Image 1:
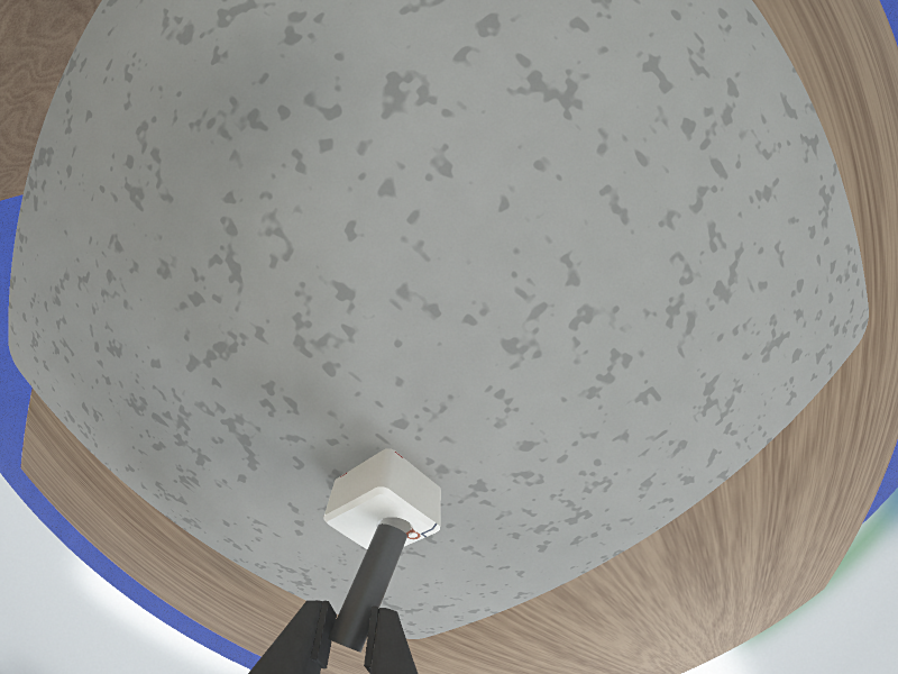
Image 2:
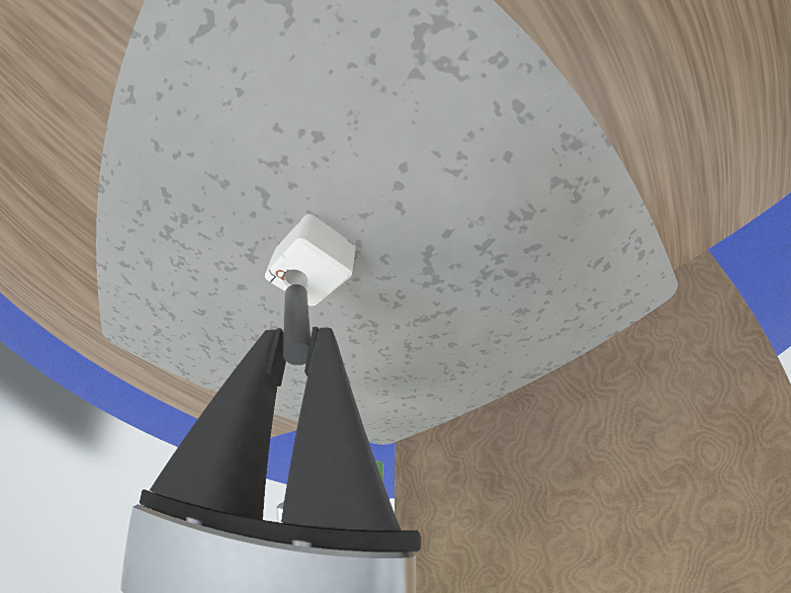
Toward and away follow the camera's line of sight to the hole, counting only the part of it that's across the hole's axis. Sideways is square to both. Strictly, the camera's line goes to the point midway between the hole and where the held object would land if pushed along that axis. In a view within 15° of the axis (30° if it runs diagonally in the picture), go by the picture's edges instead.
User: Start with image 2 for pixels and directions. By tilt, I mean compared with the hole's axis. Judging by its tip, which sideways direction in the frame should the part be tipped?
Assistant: Right
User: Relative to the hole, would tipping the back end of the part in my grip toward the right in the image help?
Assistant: No
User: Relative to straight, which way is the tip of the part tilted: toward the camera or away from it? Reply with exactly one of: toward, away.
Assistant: away
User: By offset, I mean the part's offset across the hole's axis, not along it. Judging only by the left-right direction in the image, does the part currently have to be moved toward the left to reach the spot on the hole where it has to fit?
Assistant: Yes
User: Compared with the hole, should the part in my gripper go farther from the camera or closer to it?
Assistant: It should go closer to the camera.
